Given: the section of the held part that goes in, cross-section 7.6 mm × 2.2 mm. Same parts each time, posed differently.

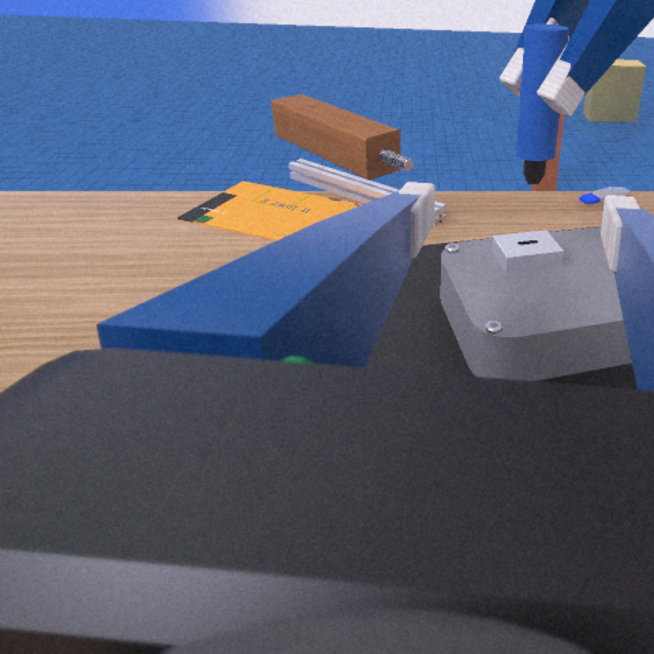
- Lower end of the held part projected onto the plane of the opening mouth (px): [527, 247]

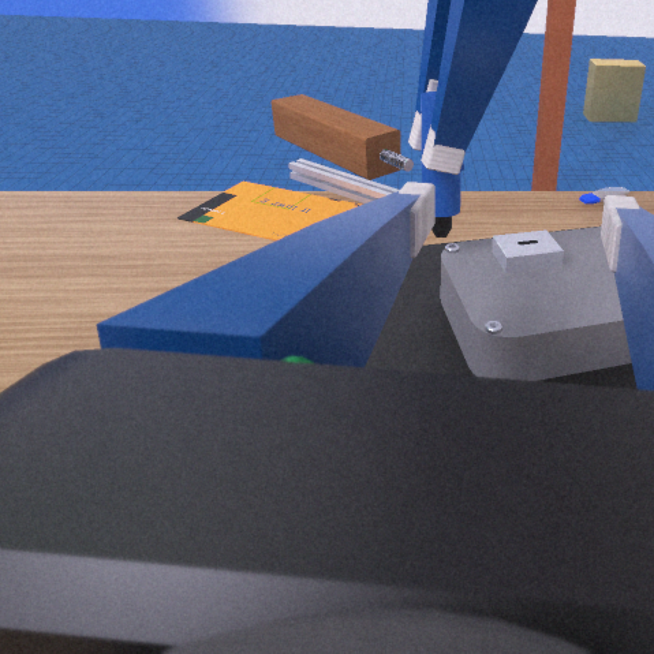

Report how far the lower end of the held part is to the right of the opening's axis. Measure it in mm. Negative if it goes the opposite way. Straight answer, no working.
-31.1
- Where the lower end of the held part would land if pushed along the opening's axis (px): [441, 241]

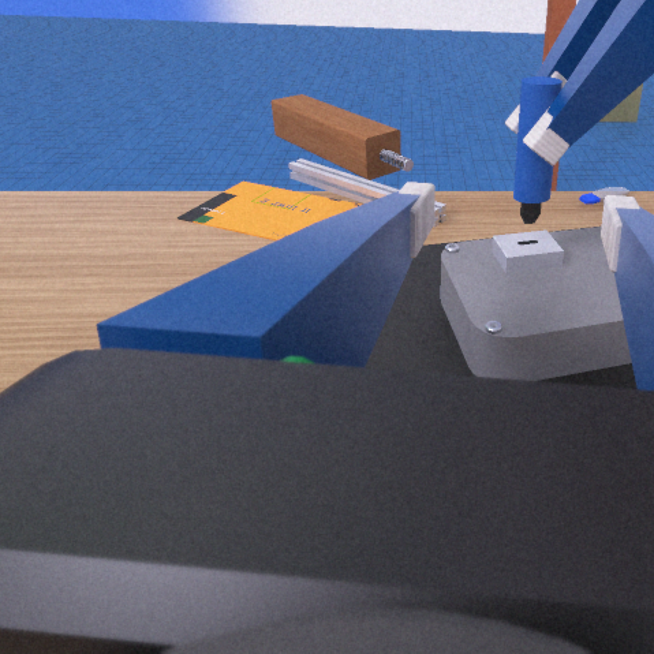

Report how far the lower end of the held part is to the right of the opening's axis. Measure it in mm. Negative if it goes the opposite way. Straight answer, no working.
0.0
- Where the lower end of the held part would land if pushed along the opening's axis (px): [527, 242]

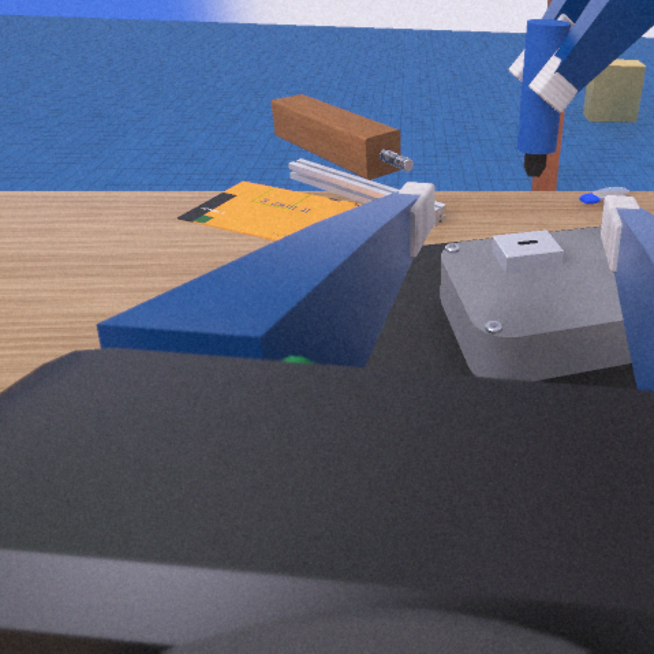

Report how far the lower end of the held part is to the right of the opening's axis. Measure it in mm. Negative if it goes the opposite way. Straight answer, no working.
+0.1
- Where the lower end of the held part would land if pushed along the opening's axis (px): [528, 242]

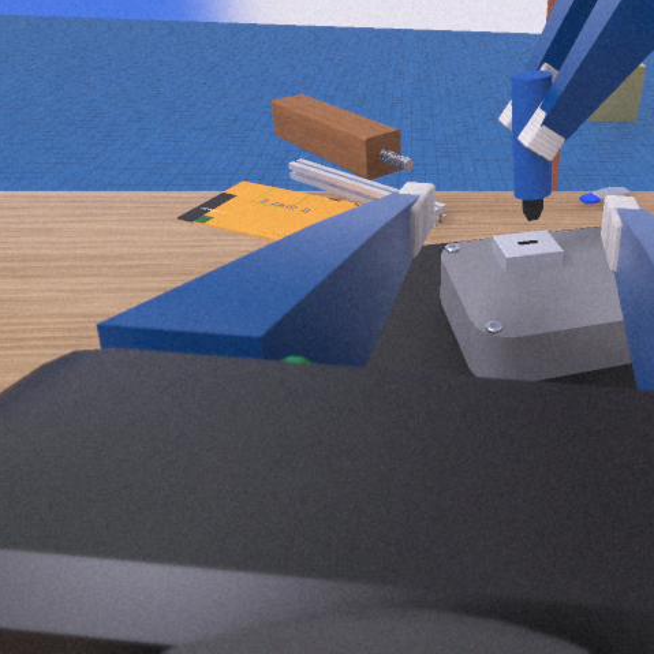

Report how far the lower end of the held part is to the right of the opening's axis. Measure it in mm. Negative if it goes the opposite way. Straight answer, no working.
+1.2
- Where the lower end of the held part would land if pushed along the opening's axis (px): [530, 245]

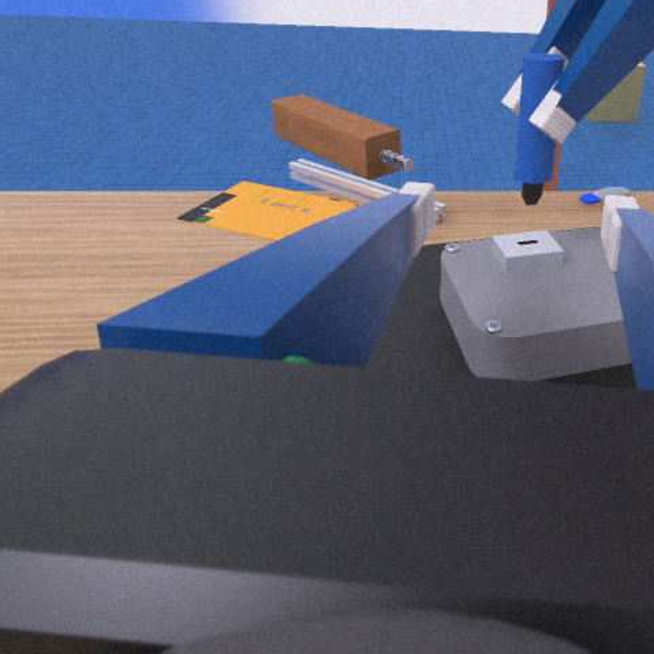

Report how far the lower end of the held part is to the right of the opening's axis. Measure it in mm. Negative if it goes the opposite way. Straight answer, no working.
0.0
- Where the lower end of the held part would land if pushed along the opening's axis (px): [527, 242]

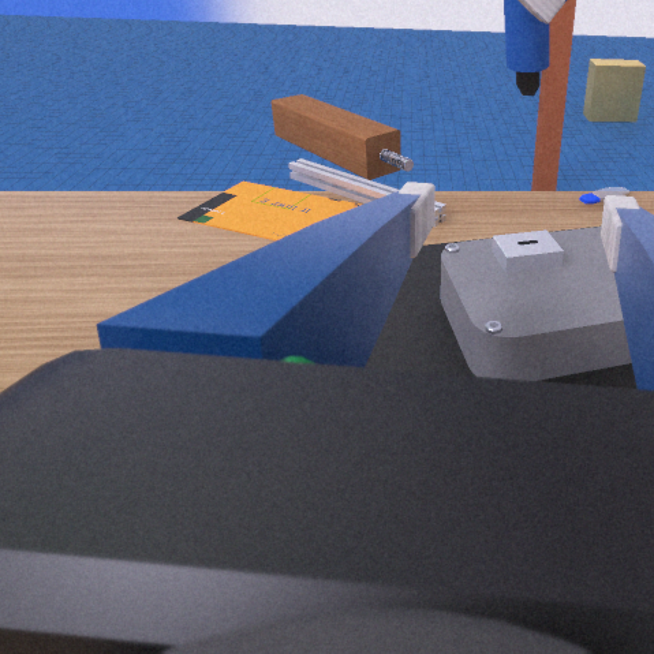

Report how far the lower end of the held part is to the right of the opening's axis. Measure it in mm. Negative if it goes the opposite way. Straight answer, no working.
-3.9

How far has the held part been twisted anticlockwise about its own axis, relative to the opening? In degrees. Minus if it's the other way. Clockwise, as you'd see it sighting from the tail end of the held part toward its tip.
-29
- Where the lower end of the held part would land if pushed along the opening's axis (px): [516, 243]

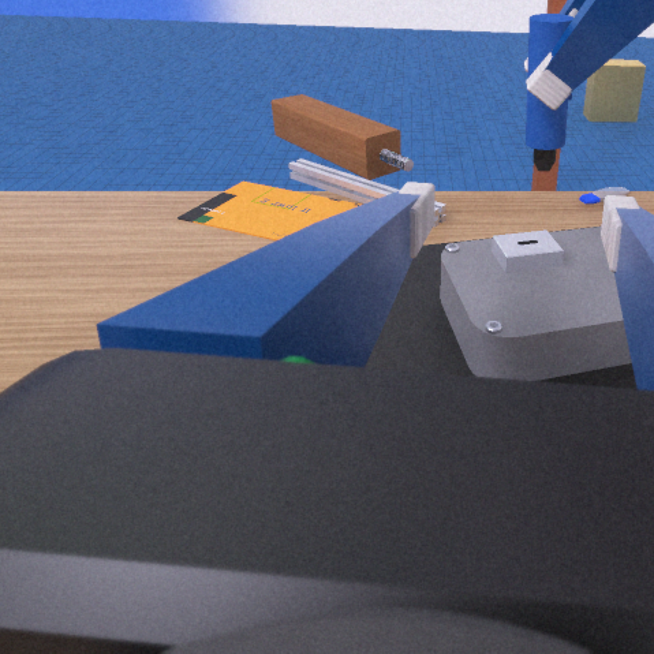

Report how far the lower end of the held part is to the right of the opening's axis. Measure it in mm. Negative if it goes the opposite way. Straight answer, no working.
+3.3
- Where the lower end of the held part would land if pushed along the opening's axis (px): [537, 241]
